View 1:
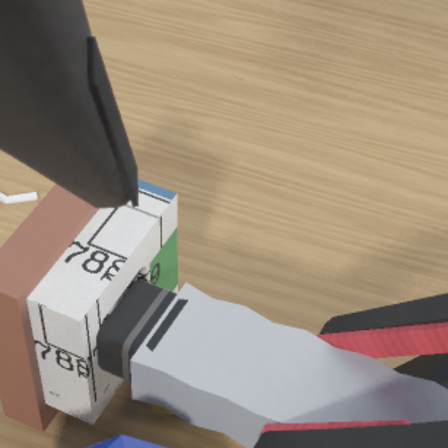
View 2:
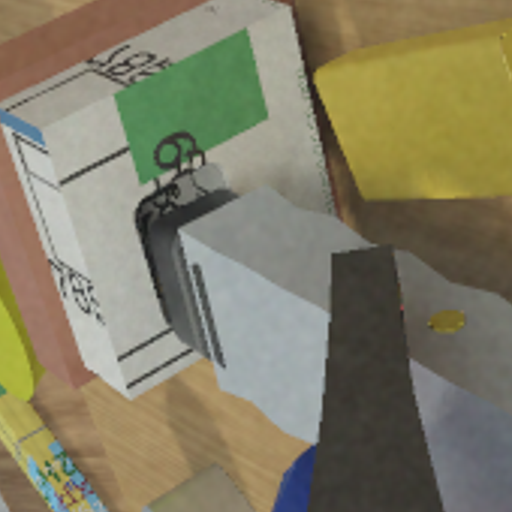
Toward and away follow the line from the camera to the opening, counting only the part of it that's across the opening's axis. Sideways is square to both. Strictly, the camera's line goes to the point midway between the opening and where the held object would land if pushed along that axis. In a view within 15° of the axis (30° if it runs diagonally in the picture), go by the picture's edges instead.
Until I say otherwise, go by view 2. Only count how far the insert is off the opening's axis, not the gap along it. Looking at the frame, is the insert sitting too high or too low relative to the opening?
Too low

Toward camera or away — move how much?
2.2 mm toward the camera.
